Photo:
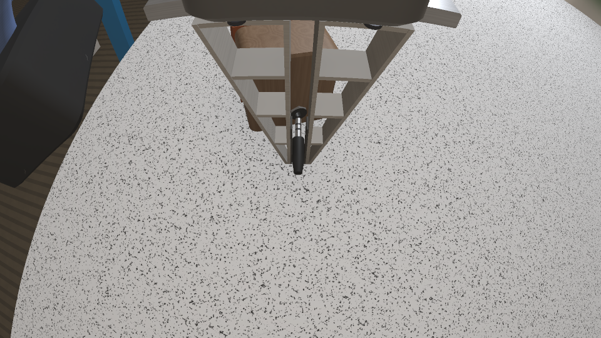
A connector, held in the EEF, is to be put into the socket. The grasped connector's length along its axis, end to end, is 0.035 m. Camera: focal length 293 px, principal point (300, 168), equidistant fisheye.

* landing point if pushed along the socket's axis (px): (297, 115)
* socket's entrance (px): (298, 113)
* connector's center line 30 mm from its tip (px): (298, 164)
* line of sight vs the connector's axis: 54°
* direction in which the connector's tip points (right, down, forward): [0.00, -0.90, 0.44]
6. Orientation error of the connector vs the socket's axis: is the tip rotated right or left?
right
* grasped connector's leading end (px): (298, 118)
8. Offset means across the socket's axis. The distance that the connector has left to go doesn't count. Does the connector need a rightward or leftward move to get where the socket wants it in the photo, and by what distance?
Rightward, 1 mm
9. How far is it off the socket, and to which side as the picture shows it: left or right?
1 mm to the left
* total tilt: 17°
